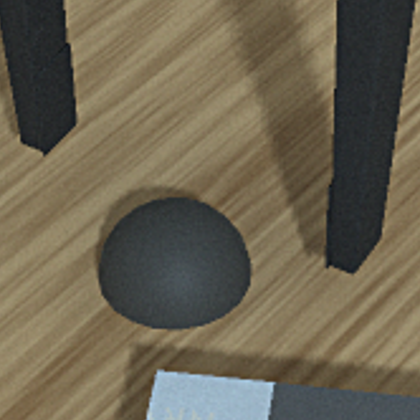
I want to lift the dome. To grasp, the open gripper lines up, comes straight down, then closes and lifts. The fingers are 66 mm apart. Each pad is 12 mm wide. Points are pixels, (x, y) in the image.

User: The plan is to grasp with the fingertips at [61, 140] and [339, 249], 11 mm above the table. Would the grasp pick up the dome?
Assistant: No.
